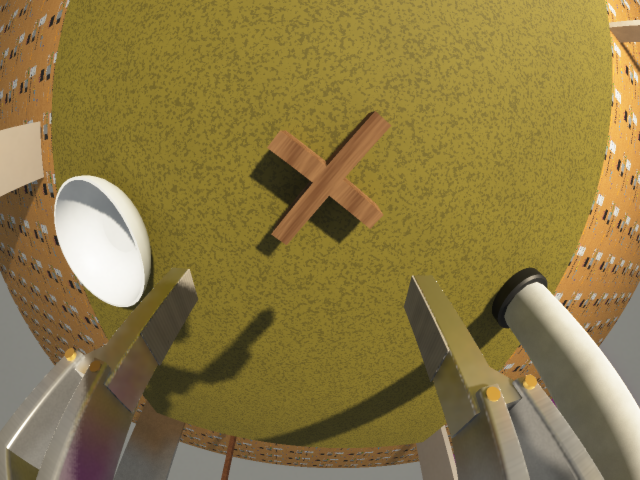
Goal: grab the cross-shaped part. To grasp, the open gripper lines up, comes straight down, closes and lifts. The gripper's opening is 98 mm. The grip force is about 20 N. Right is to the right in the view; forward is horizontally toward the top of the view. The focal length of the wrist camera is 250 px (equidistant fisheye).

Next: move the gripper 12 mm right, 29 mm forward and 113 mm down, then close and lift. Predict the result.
It's held firmly, and lifts cleanly.

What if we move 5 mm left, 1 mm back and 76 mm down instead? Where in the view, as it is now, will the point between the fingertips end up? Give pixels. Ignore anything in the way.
(300, 225)

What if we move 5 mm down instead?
(297, 284)

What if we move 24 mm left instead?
(243, 289)

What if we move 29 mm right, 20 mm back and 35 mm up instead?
(369, 385)
